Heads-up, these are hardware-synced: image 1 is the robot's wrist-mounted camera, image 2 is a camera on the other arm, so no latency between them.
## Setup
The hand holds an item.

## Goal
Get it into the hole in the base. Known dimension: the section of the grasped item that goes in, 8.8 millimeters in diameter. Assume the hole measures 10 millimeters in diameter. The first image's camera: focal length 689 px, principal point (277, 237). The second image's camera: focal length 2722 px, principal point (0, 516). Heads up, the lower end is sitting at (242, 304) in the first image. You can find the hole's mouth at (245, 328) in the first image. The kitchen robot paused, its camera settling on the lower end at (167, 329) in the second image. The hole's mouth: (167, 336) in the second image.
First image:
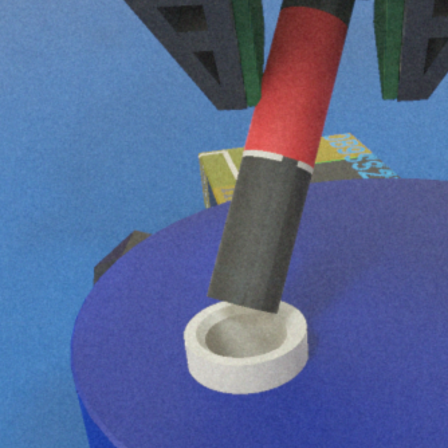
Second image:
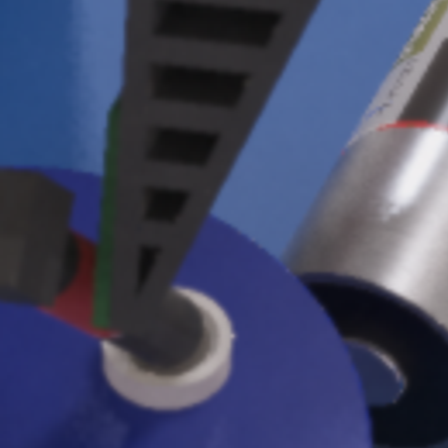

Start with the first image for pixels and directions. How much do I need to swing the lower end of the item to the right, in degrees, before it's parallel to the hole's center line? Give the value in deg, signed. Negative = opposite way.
+20
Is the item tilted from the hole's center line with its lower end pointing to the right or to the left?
Left
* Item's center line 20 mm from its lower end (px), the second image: (100, 293)
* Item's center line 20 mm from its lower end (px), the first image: (282, 146)
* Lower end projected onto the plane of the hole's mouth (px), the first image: (244, 323)
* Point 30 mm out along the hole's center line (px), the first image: (220, 81)
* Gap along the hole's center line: 2.6 mm
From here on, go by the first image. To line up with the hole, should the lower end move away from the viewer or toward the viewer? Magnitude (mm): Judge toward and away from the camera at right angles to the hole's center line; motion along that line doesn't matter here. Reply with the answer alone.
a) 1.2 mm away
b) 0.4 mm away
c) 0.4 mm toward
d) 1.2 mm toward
d
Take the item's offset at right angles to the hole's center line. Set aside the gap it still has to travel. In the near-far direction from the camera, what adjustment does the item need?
Move it nearer the camera.
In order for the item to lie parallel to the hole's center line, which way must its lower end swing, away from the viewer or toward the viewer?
Away
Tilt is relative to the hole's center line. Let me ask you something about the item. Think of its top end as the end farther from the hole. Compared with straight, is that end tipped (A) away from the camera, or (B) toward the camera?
A
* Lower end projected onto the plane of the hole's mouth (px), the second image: (167, 344)
